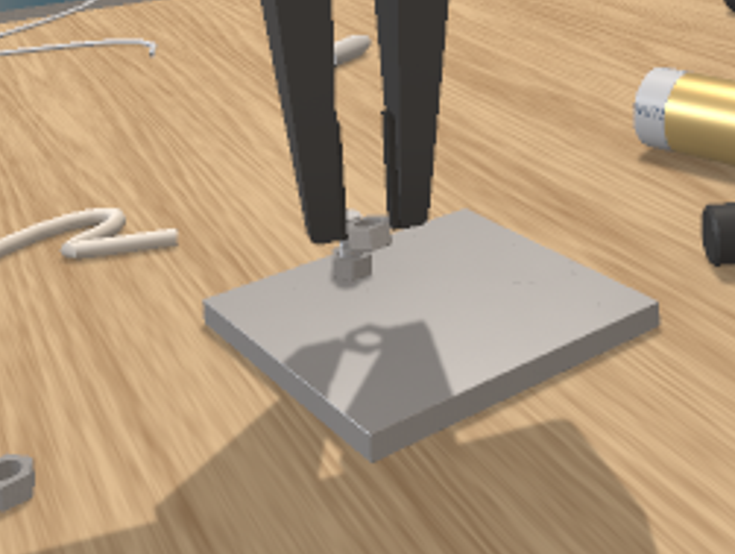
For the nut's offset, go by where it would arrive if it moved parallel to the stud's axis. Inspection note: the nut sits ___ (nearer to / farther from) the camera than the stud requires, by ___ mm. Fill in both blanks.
Nearer to, 24.8 mm
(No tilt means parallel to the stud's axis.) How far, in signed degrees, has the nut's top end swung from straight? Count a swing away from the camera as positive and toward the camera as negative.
+7°
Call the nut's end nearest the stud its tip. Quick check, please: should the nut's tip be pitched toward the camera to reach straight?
No
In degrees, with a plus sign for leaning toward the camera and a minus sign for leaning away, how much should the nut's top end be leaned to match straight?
+7°
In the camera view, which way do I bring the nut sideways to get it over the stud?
To the left
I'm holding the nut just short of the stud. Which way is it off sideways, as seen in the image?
Right.
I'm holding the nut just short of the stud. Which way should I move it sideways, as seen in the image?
Left.
